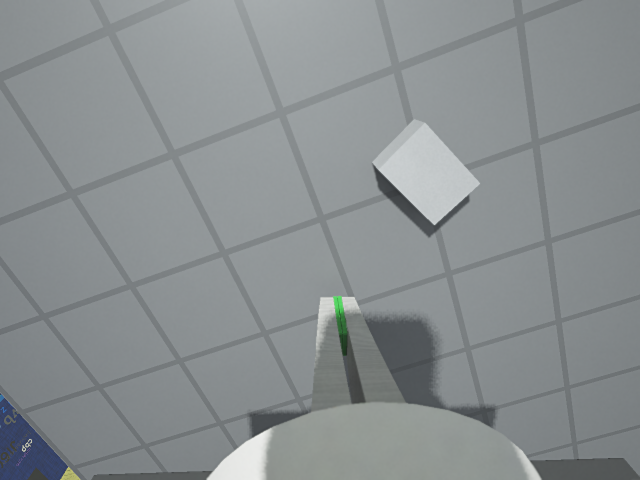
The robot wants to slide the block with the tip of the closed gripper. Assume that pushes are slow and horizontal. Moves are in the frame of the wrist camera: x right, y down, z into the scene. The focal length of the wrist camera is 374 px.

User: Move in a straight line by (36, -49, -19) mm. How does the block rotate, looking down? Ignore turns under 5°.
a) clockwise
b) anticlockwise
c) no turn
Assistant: b
